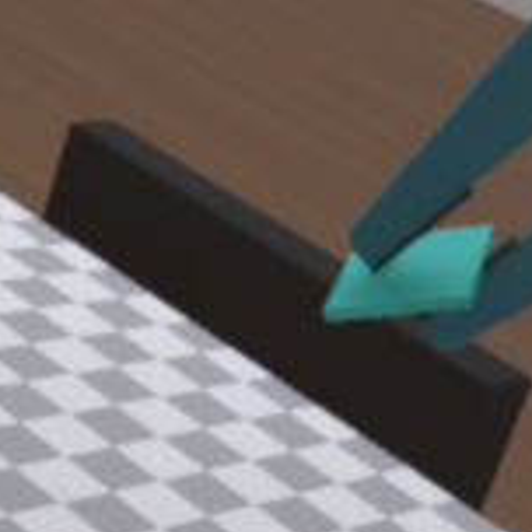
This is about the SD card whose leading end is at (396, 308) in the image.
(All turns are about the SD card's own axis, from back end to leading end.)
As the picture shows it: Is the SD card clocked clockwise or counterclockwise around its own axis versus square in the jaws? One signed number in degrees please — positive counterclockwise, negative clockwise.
-31
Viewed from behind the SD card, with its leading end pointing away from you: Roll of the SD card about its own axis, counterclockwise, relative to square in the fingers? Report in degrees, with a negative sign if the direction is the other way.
31
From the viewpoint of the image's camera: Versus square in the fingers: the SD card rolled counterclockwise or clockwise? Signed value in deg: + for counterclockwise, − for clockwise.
-31
